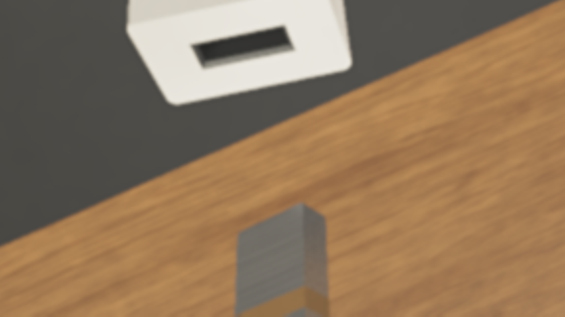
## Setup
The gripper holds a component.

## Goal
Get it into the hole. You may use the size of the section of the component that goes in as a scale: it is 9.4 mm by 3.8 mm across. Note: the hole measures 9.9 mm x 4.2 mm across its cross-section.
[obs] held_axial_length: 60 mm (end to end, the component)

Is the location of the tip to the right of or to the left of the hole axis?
right

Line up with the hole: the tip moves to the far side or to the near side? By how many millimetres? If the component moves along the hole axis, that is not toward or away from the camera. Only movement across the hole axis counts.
near side, 10.9 mm

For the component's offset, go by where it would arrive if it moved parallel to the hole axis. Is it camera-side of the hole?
No.

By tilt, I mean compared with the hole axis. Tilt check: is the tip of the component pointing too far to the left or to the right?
right

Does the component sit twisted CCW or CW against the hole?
It sits twisted 28° CCW.
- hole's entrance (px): (243, 47)
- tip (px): (281, 223)
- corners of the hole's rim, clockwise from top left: (194, 46), (281, 27), (290, 49), (205, 66)
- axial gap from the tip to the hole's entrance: 15.2 mm
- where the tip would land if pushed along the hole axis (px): (272, 99)
